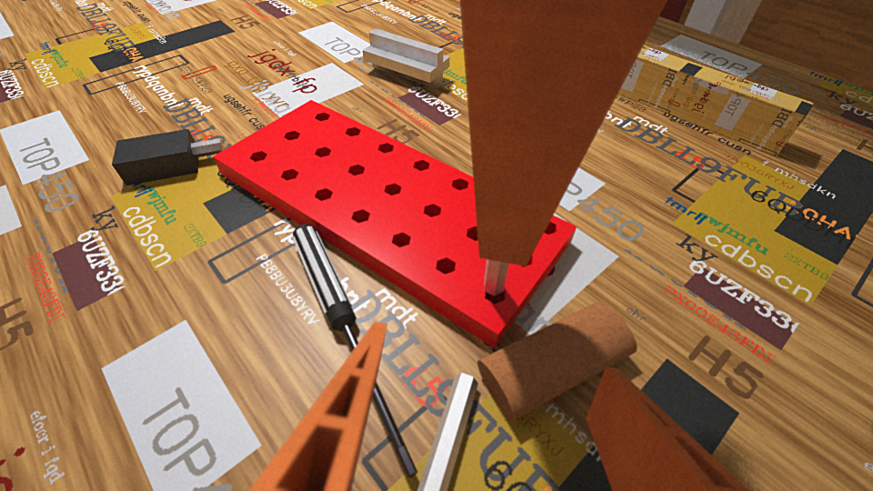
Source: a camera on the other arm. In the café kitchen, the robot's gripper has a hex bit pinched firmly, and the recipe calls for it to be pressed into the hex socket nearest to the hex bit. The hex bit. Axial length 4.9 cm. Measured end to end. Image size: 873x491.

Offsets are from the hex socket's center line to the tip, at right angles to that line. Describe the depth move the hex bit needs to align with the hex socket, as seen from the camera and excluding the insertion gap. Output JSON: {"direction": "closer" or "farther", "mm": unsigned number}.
{"direction": "closer", "mm": 3}
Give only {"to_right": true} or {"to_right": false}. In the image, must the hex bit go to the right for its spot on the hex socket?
{"to_right": true}
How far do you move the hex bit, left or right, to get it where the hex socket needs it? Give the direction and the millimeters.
1 mm right
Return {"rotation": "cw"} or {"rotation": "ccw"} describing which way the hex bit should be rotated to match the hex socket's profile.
{"rotation": "cw"}
